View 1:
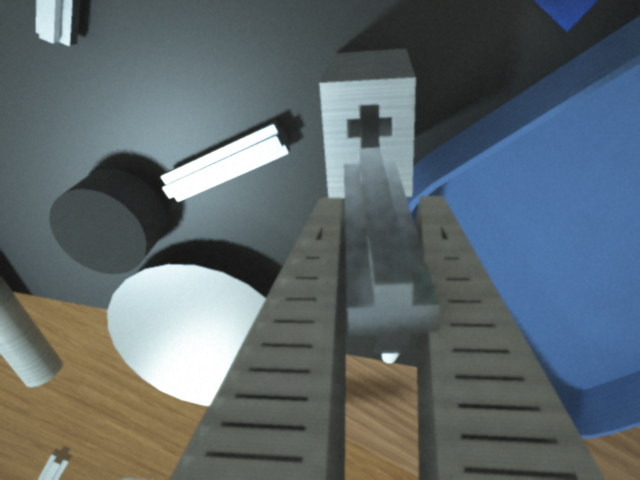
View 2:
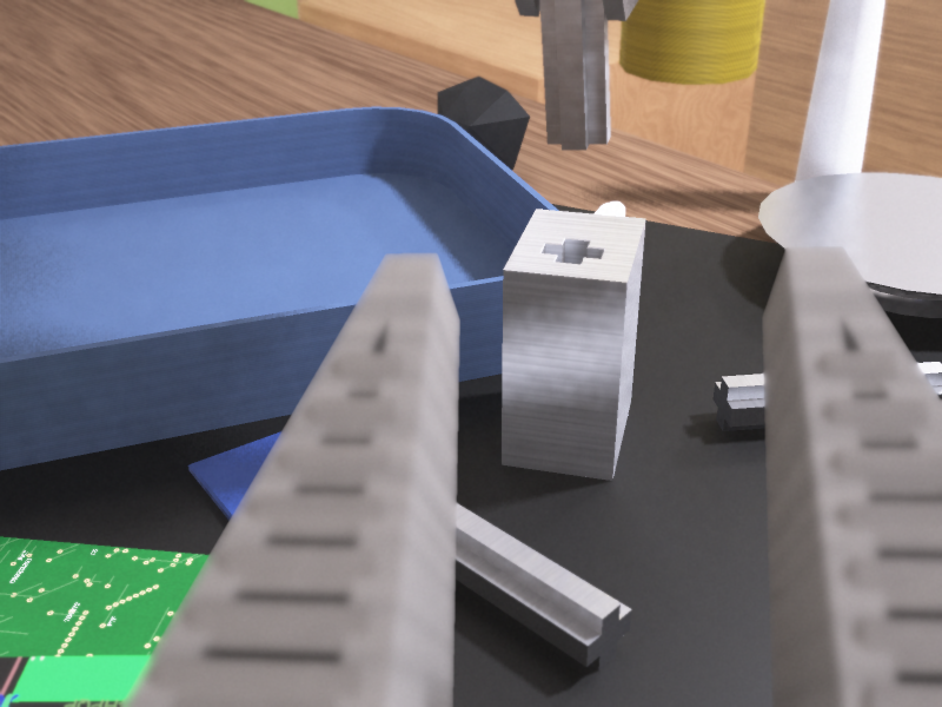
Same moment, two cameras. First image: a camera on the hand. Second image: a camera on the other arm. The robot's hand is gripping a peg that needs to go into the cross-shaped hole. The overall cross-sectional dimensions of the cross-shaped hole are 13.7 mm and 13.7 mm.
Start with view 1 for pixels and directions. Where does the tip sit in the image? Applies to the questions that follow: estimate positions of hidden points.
(369, 172)
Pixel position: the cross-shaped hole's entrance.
(369, 127)
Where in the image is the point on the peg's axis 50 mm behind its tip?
(387, 286)
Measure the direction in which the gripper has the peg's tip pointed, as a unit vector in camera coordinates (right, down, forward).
[0.03, -0.50, 0.86]
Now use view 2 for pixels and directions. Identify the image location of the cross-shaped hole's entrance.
(572, 250)
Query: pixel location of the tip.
(579, 140)
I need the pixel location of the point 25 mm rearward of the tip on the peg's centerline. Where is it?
(574, 24)
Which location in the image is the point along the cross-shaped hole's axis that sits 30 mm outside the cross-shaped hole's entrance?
(578, 122)
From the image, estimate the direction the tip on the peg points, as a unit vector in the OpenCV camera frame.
[0.09, 0.87, 0.49]
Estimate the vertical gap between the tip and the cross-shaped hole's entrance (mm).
25 mm
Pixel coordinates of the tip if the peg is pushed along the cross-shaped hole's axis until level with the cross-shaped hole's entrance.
(574, 243)
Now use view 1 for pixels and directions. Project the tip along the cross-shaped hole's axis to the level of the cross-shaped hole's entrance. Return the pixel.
(371, 141)
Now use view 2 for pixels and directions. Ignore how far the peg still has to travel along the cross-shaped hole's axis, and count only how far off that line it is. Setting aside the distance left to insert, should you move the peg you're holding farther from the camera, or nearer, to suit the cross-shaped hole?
Nearer
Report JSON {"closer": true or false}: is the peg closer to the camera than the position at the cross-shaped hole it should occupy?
{"closer": false}
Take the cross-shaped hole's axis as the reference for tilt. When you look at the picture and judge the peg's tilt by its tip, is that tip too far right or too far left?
The tip is too far right.
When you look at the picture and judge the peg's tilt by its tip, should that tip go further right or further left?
The tip should go further left.
